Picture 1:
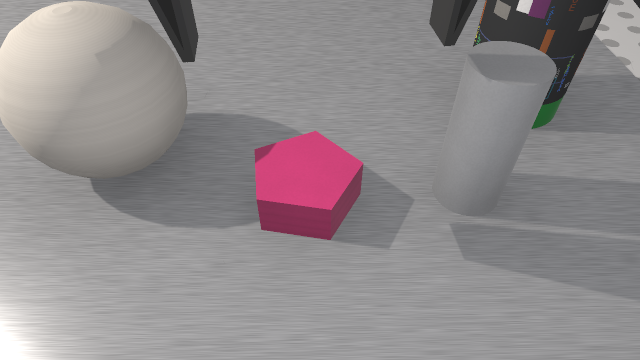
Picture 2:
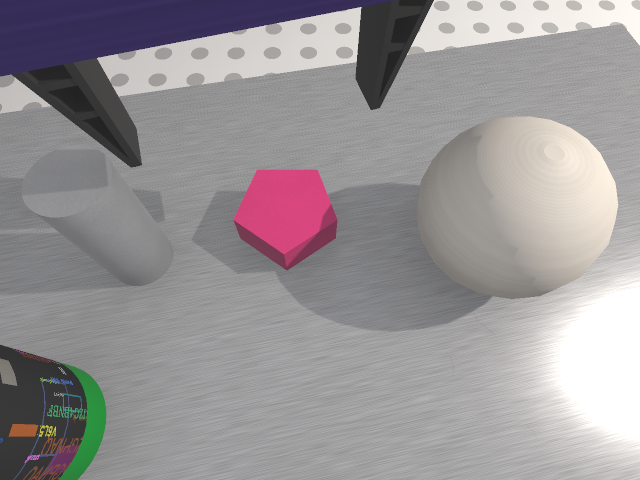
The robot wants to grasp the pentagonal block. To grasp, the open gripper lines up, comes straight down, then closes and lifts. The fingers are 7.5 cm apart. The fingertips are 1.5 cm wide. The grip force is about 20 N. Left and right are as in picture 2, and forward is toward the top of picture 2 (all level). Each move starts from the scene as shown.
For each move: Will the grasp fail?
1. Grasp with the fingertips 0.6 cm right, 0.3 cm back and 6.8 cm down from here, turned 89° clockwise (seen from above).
No
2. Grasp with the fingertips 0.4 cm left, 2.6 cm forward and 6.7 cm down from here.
Yes
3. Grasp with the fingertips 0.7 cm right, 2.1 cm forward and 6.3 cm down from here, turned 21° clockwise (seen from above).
No
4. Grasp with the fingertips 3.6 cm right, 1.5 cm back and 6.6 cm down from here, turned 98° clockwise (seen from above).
Yes
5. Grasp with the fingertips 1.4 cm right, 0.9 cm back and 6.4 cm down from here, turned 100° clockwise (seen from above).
No
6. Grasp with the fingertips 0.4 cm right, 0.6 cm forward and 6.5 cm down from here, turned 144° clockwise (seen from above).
No
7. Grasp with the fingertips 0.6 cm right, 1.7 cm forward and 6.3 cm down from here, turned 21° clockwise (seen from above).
No
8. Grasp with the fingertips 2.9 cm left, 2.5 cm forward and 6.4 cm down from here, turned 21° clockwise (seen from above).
Yes
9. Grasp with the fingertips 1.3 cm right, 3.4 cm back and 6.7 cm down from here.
Yes
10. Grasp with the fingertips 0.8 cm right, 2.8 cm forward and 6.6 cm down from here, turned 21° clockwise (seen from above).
Yes
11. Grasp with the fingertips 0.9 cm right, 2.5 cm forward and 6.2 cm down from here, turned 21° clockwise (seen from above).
No
